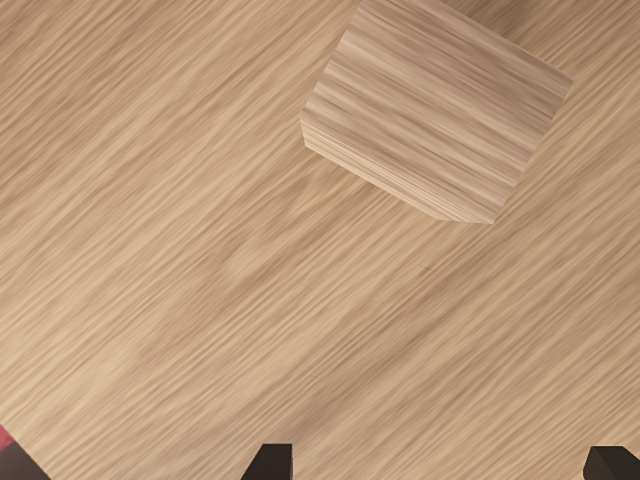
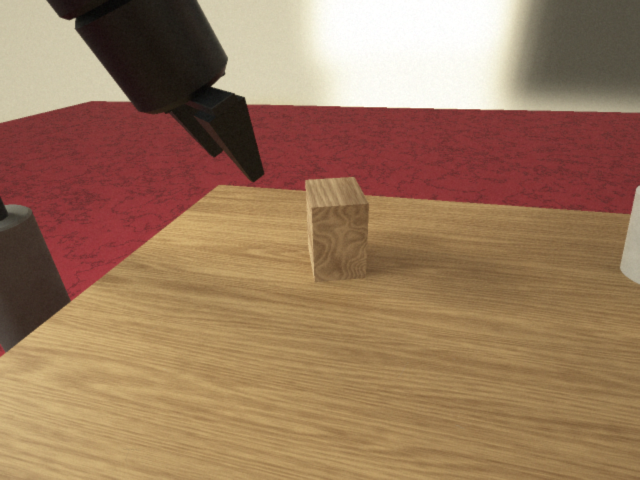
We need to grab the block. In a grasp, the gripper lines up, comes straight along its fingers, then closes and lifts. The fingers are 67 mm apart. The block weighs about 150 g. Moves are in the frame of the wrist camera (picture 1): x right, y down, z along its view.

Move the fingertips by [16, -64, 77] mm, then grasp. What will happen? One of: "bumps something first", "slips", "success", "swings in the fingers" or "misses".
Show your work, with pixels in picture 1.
Open fingertips: [345, 199] and [527, 201]
Their height above the table: 38 mm
Way in: clear.
The fingers overlap it by 28 mm from their tips.
They meet a corner or a slope.
That's too steep for friction to hold.
Answer: slips

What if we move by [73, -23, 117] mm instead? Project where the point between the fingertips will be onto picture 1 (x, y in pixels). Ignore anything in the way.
[547, 299]
